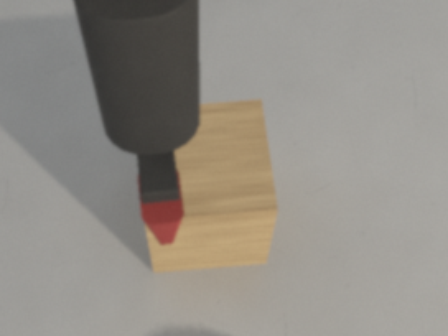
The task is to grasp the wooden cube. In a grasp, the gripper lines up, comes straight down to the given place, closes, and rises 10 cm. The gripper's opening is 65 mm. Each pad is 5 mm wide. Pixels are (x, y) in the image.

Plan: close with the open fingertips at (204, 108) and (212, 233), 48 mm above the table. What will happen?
It's held firmly, and lifts cleanly.
